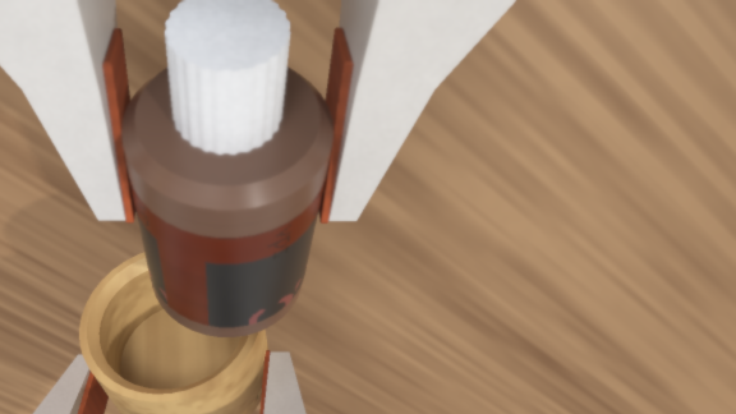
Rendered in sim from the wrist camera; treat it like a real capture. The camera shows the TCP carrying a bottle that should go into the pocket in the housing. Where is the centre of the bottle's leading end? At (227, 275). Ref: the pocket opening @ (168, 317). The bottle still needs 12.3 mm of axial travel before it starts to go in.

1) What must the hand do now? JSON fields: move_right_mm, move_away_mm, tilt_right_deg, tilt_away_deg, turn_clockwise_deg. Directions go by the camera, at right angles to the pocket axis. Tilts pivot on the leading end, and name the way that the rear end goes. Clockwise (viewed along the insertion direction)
{"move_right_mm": -13.2, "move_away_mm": 3.8, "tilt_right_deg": -7, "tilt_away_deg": 6, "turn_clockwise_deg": 0}
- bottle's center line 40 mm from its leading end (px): (227, 99)
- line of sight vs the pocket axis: 36°
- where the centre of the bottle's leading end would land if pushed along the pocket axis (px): (235, 312)
